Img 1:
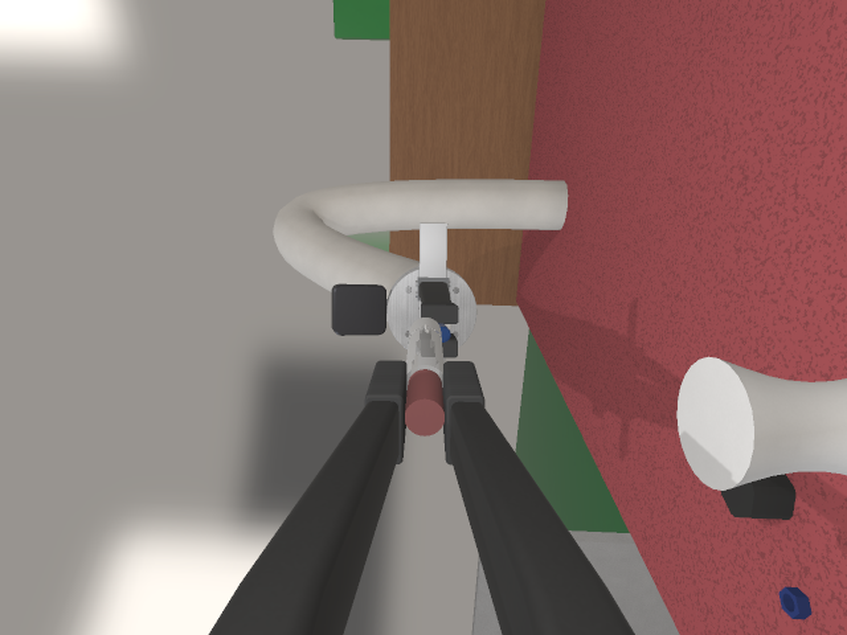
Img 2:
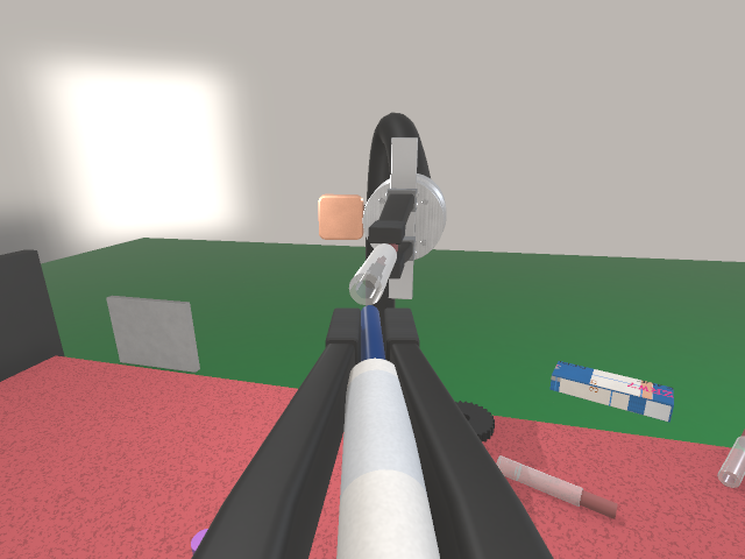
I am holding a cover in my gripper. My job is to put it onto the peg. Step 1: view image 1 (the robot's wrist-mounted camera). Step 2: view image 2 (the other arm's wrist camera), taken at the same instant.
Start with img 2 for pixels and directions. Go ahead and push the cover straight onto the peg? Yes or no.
No. Tilt the cover's rear end 10.5° left, pivoting on its leading end. Move the cover 0.10 cm right and 0.81 cm away from the camera. Then slide it straight on.
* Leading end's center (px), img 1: (425, 332)
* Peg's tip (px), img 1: (442, 334)
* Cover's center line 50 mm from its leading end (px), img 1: (425, 371)
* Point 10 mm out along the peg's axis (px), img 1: (444, 336)
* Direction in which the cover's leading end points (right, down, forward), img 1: [0.01, -0.24, 0.97]
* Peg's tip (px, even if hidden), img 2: (369, 313)
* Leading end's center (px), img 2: (365, 289)
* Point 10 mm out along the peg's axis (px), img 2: (369, 305)
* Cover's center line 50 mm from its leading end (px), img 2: (381, 261)
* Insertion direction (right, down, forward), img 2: [0.03, 0.26, -0.97]
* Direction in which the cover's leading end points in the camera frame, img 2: [-0.15, 0.27, -0.95]
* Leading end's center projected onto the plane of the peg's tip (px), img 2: (365, 294)
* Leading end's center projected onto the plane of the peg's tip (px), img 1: (425, 331)
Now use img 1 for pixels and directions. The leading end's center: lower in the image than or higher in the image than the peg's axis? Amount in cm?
Higher, 0.16 cm
